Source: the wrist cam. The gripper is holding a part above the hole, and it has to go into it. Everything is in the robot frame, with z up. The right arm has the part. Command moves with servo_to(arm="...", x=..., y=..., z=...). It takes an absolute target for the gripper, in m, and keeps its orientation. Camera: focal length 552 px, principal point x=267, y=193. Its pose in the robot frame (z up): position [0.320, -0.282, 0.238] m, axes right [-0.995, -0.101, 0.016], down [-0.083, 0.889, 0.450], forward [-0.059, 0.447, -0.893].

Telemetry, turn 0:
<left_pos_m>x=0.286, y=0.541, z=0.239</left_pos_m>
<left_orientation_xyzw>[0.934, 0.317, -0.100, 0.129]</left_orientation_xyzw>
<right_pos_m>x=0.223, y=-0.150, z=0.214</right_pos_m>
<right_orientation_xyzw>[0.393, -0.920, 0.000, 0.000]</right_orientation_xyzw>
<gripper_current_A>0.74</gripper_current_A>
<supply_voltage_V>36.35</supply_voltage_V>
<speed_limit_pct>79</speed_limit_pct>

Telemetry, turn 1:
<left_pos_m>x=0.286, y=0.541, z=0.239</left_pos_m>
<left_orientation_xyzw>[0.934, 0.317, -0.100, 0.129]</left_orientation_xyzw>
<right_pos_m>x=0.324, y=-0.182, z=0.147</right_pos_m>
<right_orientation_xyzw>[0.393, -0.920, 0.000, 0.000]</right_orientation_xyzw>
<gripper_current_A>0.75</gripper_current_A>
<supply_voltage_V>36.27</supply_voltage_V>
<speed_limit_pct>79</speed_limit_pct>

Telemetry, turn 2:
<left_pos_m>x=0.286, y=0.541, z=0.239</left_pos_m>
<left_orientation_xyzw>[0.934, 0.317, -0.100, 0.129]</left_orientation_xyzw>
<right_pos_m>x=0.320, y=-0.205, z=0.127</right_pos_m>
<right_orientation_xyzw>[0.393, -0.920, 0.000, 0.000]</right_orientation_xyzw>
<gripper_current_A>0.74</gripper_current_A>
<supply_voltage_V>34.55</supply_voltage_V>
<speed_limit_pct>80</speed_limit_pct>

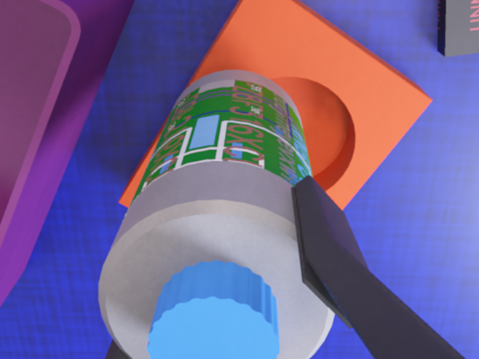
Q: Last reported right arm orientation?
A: [0.393, -0.920, 0.000, 0.000]
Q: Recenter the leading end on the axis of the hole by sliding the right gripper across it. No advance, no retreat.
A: servo_to(arm="right", x=0.298, y=-0.197, z=0.127)
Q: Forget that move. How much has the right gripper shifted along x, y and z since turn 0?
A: x=0.097, y=-0.055, z=-0.087
